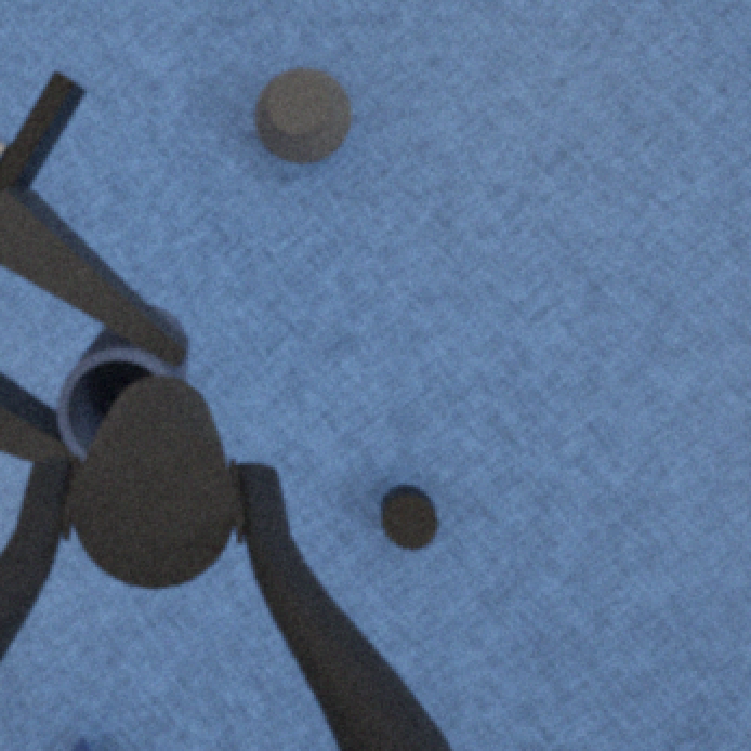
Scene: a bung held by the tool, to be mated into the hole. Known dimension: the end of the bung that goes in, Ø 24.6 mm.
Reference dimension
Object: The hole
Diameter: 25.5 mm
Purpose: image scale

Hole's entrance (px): (119, 412)
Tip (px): (161, 427)
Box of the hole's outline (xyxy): [67, 360, 171, 464]
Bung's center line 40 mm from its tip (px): (154, 493)
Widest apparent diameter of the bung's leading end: 105 px
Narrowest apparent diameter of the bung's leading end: 103 px
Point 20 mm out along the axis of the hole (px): (110, 436)
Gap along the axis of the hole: 2.59 cm
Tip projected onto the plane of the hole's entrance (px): (167, 396)

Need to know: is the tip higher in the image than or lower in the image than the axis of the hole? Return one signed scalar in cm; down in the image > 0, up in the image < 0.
-0.39

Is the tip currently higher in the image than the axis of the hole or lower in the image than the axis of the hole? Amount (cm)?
Higher, 0.39 cm

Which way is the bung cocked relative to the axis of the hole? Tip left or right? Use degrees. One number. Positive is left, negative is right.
1
